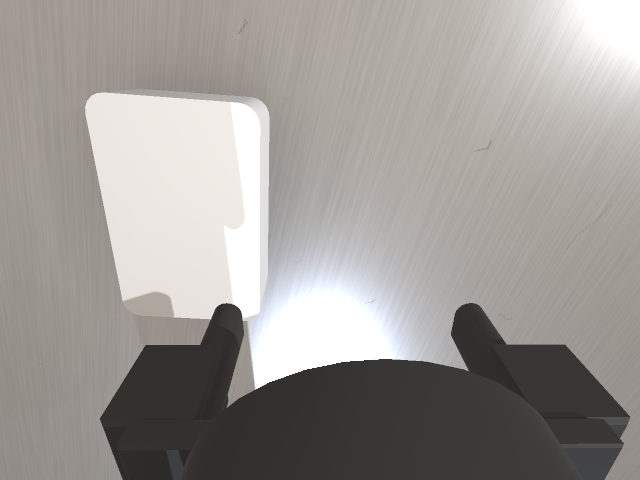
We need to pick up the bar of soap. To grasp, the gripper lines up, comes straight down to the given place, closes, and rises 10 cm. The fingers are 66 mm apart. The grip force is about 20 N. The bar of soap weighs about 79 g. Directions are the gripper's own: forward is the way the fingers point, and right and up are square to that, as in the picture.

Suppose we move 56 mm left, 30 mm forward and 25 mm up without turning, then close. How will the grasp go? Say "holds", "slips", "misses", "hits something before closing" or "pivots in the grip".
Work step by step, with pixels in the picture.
Open fingertips: (98, 212) and (280, 212)
Their height above the table: 15 mm
Way in: clear.
The fingers overlap it by 9 mm from their tips.
Width at the pads: 52 mm
Once gripped, the pads press on it head-on.
Weight: about 79 g
Center of mass: (194, 211), 1 mm horizontally from the middle of where it's gripped
The pads can hold that.
Answer: holds
